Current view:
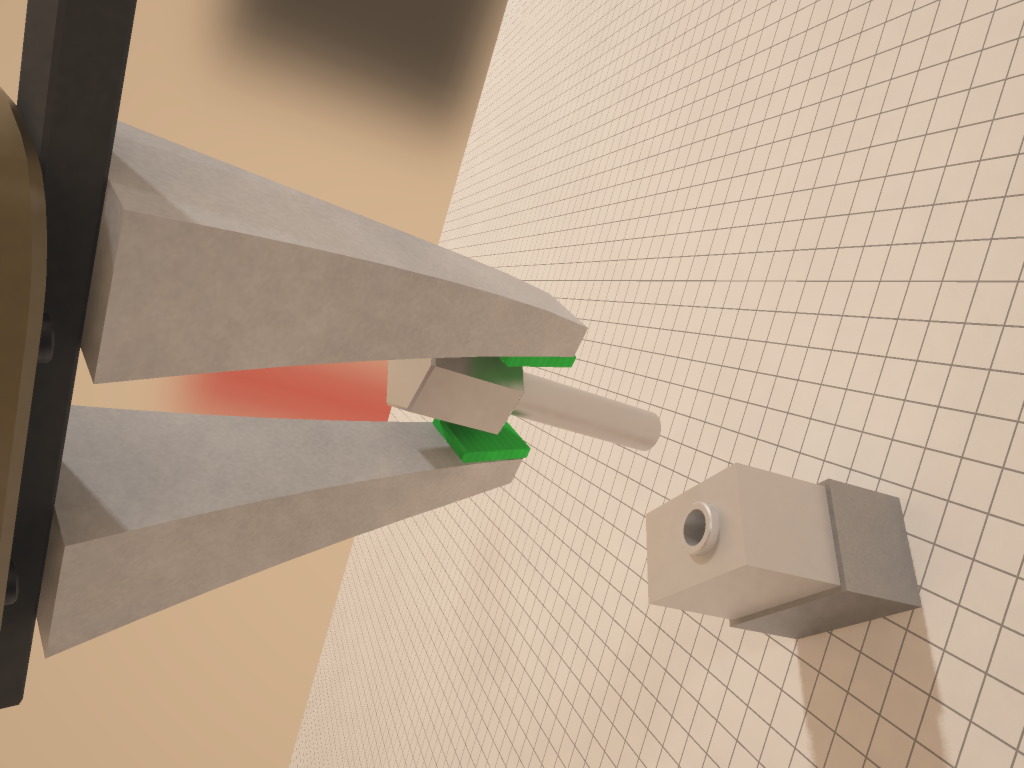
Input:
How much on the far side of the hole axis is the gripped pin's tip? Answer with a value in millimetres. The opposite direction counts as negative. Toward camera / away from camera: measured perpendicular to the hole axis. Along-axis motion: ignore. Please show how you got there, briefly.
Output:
Tip at (649, 432), hole at (694, 527)
Gap along the axis ≈ 24.5 mm
Pushed straight in, it lands at (743, 457)
Its miss has a component of 32.3 px closer to the camera
Scale that way ≈ 2.6 px/mm
Offset = 32.3 / 2.6 = 12.4 mm
=> -12.4
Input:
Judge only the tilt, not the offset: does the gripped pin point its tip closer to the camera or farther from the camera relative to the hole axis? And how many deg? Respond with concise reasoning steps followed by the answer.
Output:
If it were straight, the gripped pin would be seen about 61° from end-on
It's seen about 48° from end-on
Its rear end leans 61 - 48 = 13° closer to the camera, so its tip points farther from the camera
=> farther, 13°
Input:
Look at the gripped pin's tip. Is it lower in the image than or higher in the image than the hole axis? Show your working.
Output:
Tip at (649, 432), hole at (694, 527)
Gap along the axis ≈ 24.5 mm
Pushed straight in, it lands at (743, 457)
Its miss has a component of 79.4 px up in the image
Scale that way ≈ 4.35 px/mm
Offset = 79.4 / 4.35 = 18.3 mm
=> higher
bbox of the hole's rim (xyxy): [683, 509, 705, 546]
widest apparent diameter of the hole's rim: 38 px
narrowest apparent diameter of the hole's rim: 22 px
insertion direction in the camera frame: [0.91, 0.25, 0.32]
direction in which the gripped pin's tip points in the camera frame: [0.82, 0.25, 0.52]
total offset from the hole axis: 22.1 mm
